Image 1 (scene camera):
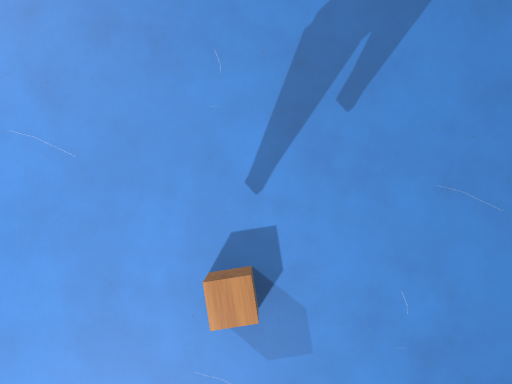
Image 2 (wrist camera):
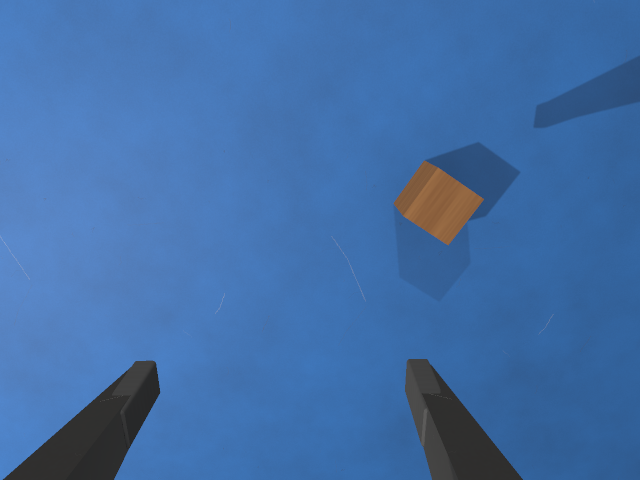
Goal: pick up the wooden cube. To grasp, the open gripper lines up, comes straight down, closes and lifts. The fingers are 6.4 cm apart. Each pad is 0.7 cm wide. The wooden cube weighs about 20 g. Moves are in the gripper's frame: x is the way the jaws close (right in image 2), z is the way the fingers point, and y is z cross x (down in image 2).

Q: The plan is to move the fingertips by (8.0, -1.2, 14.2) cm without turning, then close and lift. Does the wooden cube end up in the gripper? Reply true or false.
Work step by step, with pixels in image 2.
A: Open fingertips: (386, 205) and (498, 204)
Their height above the table: 2.5 cm
Way in: clear.
The fingers overlap it by 0.7 cm from their tips.
Width at the pads: 4.3 cm
Once gripped, the pads press on it about 15° from head-on.
Weight: about 20 g
Center of mass: (435, 201), 0.0 cm horizontally from the middle of where it's gripped
The pads can hold that.
Answer: true
